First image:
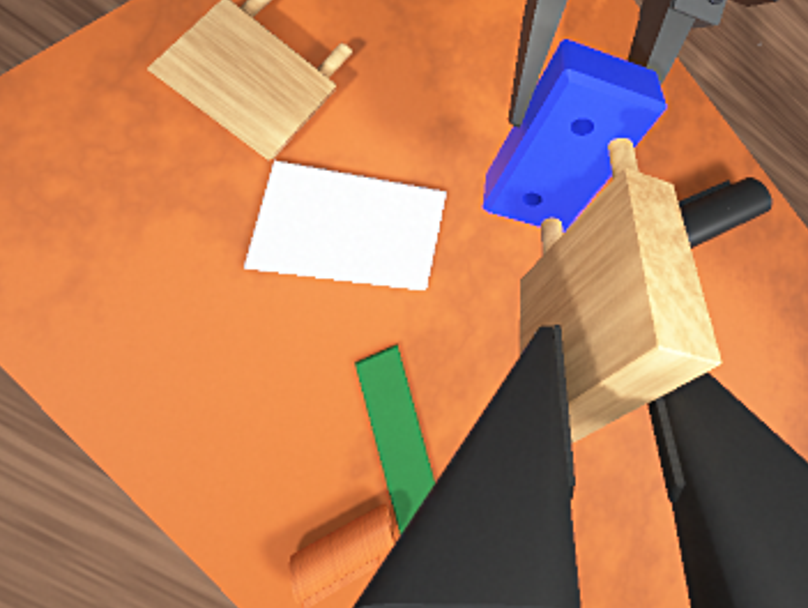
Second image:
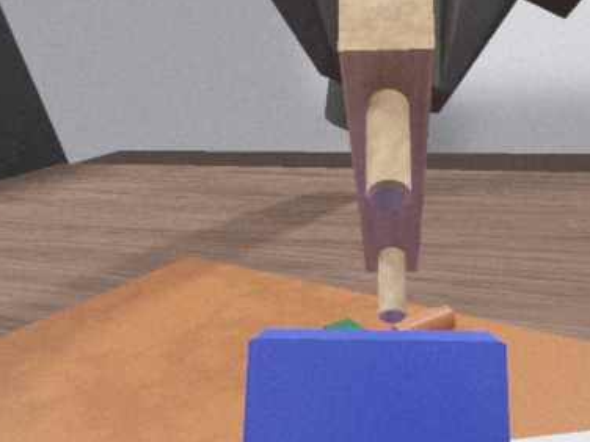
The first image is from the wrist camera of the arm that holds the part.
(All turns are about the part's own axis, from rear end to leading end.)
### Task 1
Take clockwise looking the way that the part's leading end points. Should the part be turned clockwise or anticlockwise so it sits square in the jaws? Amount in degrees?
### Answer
24° anticlockwise
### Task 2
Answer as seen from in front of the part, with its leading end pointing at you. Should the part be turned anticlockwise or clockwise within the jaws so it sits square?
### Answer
clockwise
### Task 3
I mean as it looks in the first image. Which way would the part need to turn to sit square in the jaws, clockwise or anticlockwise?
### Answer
anticlockwise
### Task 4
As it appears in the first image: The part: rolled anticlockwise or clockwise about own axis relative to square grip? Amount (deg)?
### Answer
24° clockwise
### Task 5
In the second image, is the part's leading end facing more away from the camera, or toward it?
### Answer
toward
